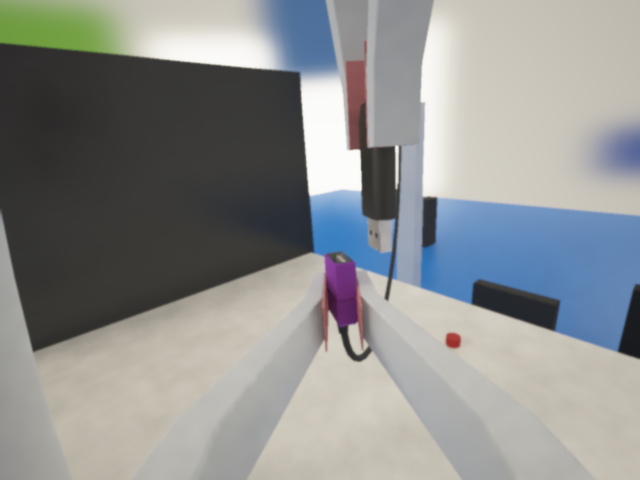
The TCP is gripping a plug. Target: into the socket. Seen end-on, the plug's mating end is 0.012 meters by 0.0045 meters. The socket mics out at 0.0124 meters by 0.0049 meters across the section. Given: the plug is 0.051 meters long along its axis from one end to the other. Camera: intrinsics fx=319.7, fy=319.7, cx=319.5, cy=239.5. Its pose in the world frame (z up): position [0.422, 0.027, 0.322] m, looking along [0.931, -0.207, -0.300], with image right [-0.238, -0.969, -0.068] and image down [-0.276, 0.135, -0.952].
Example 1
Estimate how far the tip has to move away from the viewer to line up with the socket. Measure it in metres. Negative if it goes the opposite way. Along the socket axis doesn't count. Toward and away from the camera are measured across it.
-0.0069

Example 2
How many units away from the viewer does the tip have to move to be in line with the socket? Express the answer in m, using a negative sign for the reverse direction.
-0.0069

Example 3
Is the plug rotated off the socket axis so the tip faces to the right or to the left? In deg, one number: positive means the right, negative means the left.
-0.1

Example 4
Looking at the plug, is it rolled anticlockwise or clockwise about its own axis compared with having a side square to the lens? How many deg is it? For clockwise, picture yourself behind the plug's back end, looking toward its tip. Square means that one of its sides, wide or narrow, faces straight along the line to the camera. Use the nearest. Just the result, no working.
22.3 degrees anticlockwise

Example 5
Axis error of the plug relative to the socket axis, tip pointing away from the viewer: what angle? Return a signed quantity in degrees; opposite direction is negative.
0.0

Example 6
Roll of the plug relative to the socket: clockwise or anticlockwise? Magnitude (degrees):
1.1 degrees clockwise

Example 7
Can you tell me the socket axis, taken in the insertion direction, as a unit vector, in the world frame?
[-0.07, 0.01, -1.00]

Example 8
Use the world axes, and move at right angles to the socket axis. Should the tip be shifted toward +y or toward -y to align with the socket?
+y

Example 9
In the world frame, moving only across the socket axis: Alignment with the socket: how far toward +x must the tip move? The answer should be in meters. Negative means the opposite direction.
-0.0014

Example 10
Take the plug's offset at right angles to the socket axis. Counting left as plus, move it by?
15.0 mm

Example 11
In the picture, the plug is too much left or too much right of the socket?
Too much right

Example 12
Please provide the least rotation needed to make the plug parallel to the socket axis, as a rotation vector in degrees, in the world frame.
[0, 0, 0]

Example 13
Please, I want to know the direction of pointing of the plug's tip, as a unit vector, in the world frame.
[-0.07, 0.01, -1.00]

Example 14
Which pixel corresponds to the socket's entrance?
x=338, y=257

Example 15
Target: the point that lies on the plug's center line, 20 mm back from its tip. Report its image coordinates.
x=378, y=194

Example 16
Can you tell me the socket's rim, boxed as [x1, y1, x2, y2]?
[327, 252, 350, 263]

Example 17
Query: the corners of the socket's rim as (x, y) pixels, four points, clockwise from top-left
x=327, y=253, x=340, y=252, x=350, y=261, x=337, y=263

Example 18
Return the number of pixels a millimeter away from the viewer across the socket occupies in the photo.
0.8

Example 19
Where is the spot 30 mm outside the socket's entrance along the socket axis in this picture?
x=333, y=172

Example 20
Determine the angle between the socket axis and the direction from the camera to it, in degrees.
73.1

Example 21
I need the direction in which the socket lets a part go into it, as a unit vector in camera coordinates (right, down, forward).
[0.07, 0.97, 0.24]

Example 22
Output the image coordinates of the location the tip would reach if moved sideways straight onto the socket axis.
x=338, y=254

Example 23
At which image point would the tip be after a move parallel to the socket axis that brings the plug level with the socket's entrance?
x=379, y=250
